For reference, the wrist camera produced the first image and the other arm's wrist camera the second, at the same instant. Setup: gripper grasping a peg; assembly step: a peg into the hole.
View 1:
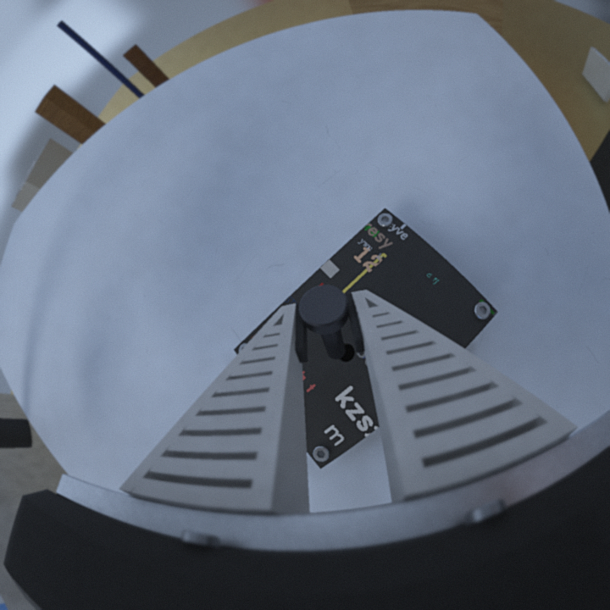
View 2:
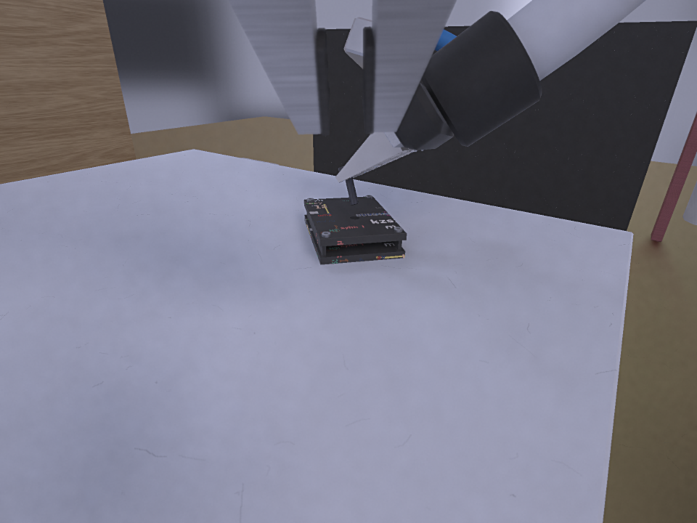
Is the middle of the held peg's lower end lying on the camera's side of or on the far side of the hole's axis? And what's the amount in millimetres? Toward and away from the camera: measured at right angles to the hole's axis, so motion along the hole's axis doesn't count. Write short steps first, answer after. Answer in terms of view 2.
Tip at (354, 204), hole at (354, 217)
Gap along the axis ≈ 12.1 mm
Pushed straight in, it lands at (354, 218)
Its miss has a component of 0.4 px towards the camera
Scale that way ≈ 0.41 px/mm
Offset = 0.4 / 0.41 = 1.0 mm
Answer: Camera's side, 1.0 mm
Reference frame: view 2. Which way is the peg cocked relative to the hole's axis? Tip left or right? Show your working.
Tip at (354, 204)
20 mm back along its center line: (349, 180)
If it were straight, that would be at (355, 180)
The difference has a component of 6.3 px left
At about 1.24 px/mm, that's 6.3 / 1.24 = 5.1 mm
Its rear end leans asin(5.1 / 20) = 15° that way, so its tip points right
Answer: Right
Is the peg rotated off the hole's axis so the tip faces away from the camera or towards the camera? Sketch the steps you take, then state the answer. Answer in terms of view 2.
If it were straight, the peg would be seen about 72° from end-on
It's seen about 86° from end-on
Its rear end leans 86 - 72 = 14° away from the camera, so its tip points towards the camera
Answer: Towards
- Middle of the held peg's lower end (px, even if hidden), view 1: (336, 351)
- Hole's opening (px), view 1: (345, 352)
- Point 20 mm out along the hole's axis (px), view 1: (334, 349)
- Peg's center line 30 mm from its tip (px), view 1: (323, 307)
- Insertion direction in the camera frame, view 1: [0.34, 0.21, 0.92]
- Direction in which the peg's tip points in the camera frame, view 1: [0.22, 0.53, 0.82]
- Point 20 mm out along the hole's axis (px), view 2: (355, 194)
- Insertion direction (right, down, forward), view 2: [-0.02, 0.89, 0.45]
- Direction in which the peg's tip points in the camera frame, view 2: [0.23, 0.95, 0.21]
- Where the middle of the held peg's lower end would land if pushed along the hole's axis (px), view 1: (342, 353)
